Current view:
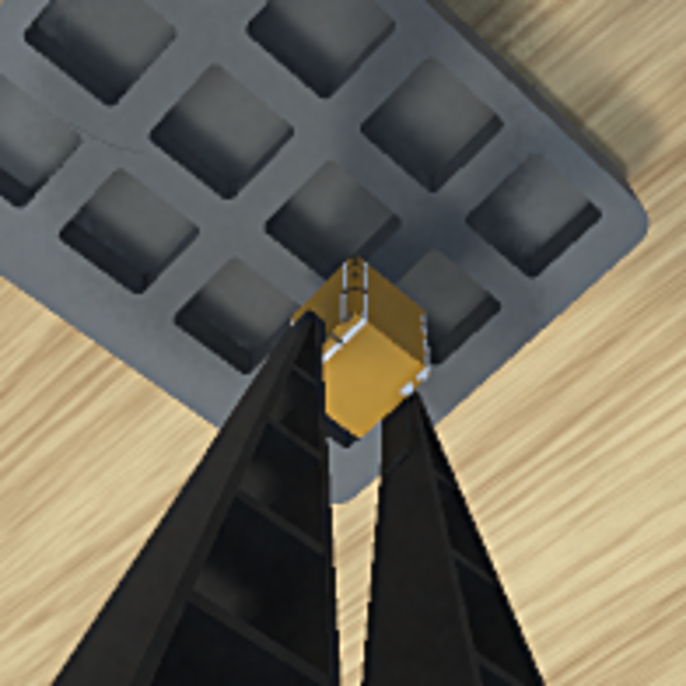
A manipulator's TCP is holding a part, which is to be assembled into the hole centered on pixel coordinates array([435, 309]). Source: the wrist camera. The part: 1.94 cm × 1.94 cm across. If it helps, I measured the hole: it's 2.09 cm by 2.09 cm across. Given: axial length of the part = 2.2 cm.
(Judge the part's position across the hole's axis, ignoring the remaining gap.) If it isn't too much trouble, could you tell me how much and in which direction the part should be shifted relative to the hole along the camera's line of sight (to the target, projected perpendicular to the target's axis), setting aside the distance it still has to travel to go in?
4.9 mm away from the camera
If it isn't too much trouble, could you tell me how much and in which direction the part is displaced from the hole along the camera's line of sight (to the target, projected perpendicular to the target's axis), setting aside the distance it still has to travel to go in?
4.9 mm toward the camera
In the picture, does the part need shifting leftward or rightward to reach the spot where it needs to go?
It needs shifting rightward.
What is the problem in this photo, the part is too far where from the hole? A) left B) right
A
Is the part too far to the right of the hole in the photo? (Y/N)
N
